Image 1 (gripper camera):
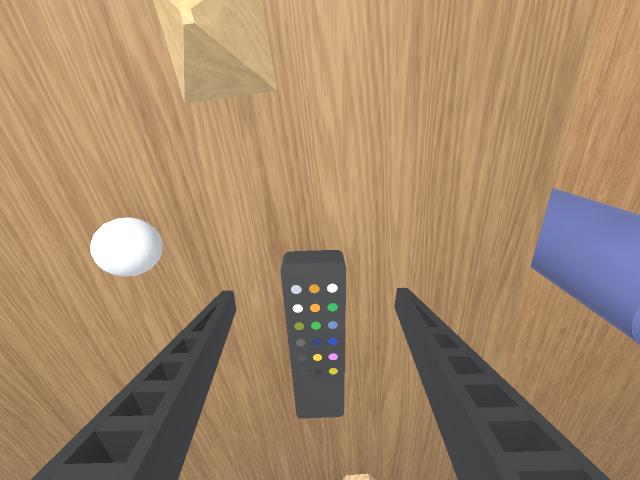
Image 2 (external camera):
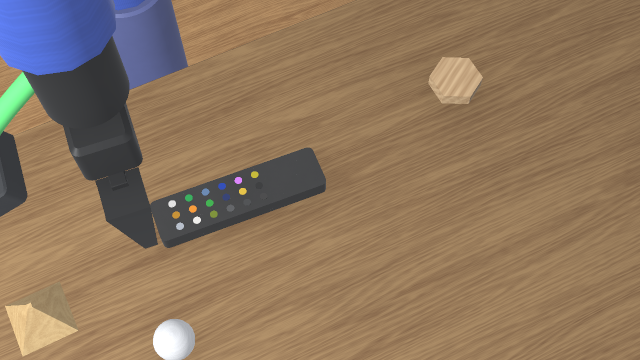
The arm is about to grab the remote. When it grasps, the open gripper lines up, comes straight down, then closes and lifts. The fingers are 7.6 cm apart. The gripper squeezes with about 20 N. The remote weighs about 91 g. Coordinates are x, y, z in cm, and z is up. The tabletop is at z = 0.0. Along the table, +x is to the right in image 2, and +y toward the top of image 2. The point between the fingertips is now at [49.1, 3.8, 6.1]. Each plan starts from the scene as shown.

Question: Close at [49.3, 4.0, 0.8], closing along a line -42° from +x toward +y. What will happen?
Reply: It slips out as the fingers close.

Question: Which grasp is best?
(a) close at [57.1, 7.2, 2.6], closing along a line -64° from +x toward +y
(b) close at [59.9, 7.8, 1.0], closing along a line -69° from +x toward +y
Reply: (b)

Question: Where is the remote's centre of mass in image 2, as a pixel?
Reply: [239, 196]
